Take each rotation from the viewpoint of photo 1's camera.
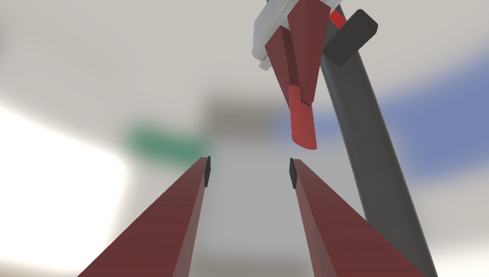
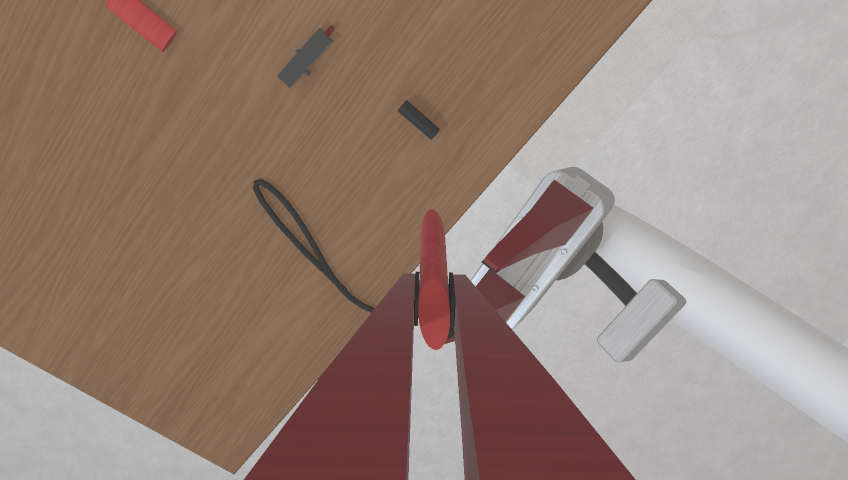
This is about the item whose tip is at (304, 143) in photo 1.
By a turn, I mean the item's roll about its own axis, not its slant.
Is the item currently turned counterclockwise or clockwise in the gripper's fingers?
Clockwise
